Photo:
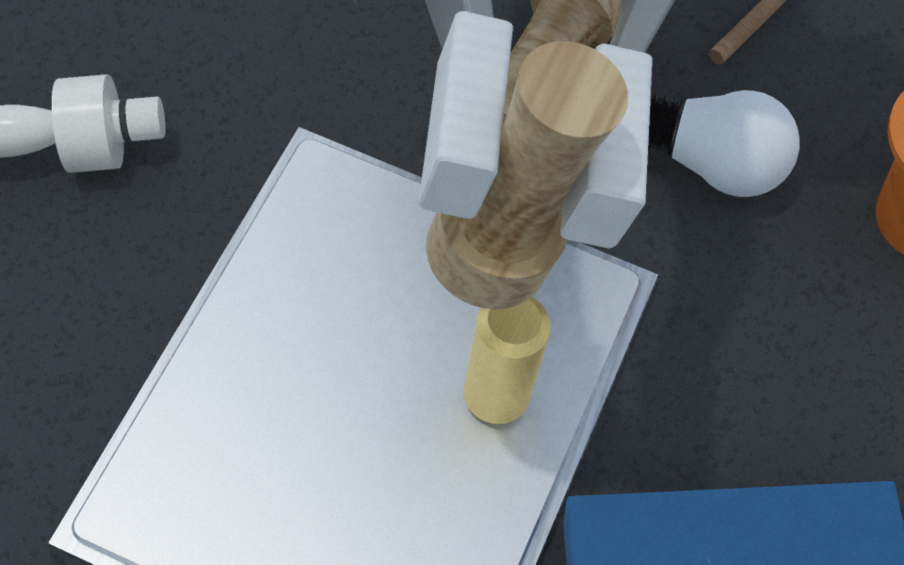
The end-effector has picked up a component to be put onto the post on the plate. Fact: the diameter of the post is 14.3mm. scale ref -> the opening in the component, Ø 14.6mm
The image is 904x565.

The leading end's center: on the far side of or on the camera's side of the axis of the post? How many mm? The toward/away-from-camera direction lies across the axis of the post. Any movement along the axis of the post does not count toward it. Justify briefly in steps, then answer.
Leading end at (487, 252), post at (514, 319)
Gap along the axis ≈ 21.7 mm
Pushed straight on, it lands at (477, 307)
Its miss has a component of 3.8 px away from the camera
Scale that way ≈ 4.65 px/mm
Offset = 3.8 / 4.65 = 0.8 mm
Answer: Far side, 0.8 mm
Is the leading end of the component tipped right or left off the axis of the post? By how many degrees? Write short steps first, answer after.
Leading end at (487, 252)
50 mm back along its center line: (569, 95)
If it were straight, that would be at (518, 87)
The difference has a component of 52.5 px right
At about 6.79 px/mm, that's 52.5 / 6.79 = 7.7 mm
Its rear end leans asin(7.7 / 50) = 9° that way, so its leading end points left
Answer: Left, 9°
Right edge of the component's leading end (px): (547, 270)
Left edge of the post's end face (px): (488, 314)
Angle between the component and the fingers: 90°
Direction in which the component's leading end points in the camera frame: [-0.22, 0.45, 0.87]
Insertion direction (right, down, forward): [-0.07, 0.47, 0.88]
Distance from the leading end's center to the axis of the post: 7.5 mm
